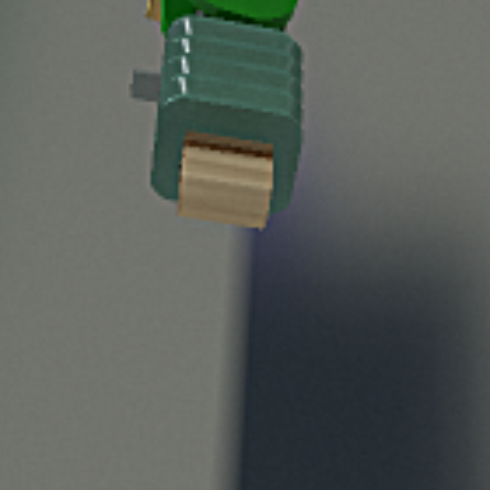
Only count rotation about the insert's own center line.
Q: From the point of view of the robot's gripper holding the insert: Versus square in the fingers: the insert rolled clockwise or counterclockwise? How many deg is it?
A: clockwise, 7°
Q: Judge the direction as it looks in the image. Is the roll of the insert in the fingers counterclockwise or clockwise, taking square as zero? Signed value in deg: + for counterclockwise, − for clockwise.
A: 7
